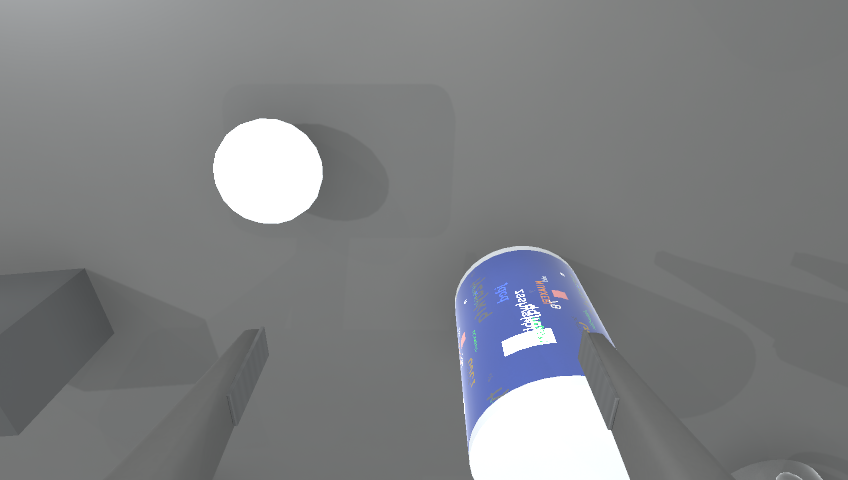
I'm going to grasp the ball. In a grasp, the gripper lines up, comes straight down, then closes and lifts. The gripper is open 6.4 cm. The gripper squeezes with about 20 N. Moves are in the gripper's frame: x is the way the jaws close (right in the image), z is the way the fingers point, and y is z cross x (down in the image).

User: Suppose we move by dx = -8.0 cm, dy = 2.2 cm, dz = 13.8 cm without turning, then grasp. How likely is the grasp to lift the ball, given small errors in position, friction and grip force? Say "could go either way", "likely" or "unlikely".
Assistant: could go either way
